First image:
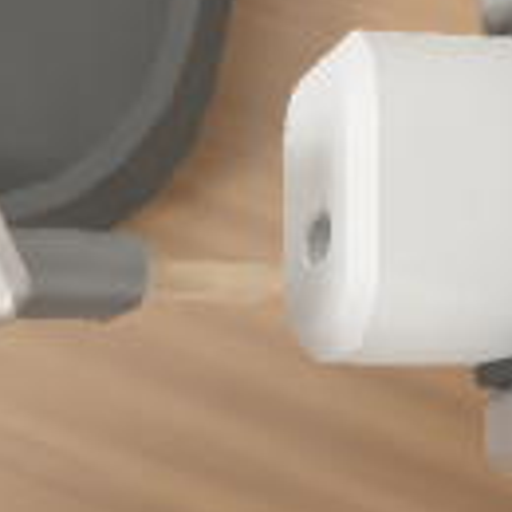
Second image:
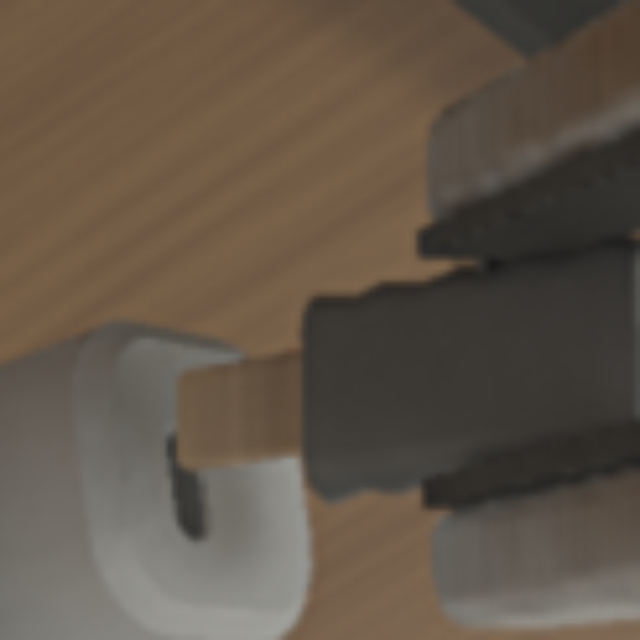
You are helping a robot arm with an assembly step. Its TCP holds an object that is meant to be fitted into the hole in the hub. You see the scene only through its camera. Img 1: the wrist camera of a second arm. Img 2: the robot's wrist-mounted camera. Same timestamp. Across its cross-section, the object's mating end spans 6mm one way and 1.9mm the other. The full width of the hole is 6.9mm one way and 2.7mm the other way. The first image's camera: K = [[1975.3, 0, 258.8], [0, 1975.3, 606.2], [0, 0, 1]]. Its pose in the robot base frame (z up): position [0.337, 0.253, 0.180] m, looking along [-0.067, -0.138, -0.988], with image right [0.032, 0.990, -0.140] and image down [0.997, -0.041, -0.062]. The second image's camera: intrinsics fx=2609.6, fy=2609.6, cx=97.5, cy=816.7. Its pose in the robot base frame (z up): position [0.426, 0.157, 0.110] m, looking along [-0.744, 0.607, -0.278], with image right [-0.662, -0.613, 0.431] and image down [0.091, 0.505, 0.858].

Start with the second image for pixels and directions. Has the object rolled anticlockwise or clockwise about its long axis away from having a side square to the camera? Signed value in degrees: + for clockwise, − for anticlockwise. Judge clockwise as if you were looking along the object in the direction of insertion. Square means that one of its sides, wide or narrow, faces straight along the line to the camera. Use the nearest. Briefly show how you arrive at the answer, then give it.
Across its tip, its midline runs from [185, 370] to [187, 471]
Square to the camera, that would run from [179, 370] to [194, 471]
So it's rolled about 12° clockwise
Final answer: 12

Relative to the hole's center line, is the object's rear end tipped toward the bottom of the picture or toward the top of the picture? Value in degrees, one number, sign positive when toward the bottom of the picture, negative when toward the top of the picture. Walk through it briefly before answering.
Tip at [186, 421]
30 mm back along its center line: [629, 350]
If it were straight, that would be at [624, 268]
The difference has a component of 79.5 px toward the bottom of the picture
At about 19.6 px/mm, that's 79.5 / 19.6 = 4.1 mm
Its rear end leans asin(4.1 / 30) = 8° that way, so its tip points toward the top of the picture
Final answer: 8

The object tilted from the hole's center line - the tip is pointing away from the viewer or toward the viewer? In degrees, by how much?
Away, 3 degrees

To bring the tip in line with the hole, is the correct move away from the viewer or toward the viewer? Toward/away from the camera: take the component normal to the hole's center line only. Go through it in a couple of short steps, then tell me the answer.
The second image: tip at [186, 421], hole at [188, 481]
The first image: tip at [268, 284], hole at [315, 238]
Let g be the gap along the axis, d the offset away from the second image's camera, and s the offset downward in the second image
s ≈ -3.4 mm
In the second image it looks 1.0 mm out along the axis: 0.79 g + 0.62 d + 0.01 s = 1.0
In the first image it looks 3.1 mm across the axis (down is positive): -0.89 d - 0.46 s = 3.1
Solving: g = 2.7 mm, d = -1.7 mm
Final answer: Away

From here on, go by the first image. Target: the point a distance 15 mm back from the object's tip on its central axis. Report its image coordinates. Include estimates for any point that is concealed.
[54, 275]

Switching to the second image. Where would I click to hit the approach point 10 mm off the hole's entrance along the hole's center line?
[318, 439]

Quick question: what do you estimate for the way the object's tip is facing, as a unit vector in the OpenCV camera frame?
[-0.74, 0.02, 0.68]

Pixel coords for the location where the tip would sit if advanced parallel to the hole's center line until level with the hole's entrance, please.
[154, 432]

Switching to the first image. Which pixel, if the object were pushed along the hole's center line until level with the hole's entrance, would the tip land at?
[305, 285]
